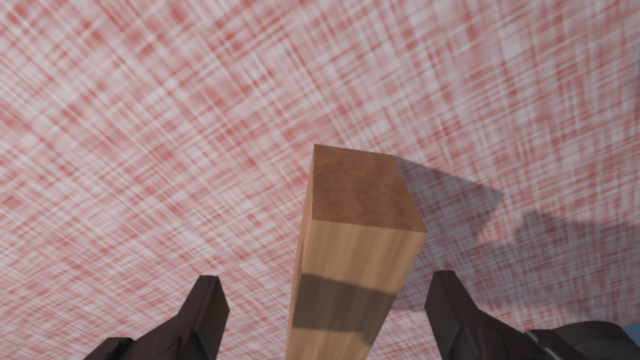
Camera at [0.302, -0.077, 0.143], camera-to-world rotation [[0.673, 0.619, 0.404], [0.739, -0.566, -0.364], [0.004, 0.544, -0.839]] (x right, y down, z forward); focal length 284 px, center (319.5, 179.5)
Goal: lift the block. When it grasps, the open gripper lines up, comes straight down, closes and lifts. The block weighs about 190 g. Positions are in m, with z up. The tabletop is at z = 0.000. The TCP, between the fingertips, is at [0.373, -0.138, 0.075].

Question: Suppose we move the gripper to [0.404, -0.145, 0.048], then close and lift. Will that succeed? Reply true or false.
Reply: true

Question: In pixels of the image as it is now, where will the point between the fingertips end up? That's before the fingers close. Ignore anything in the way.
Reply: [355, 278]

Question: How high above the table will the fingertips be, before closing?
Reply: 0.048 m

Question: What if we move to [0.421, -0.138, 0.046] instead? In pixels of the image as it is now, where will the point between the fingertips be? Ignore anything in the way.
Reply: [385, 284]

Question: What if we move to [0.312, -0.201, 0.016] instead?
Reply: [164, 193]
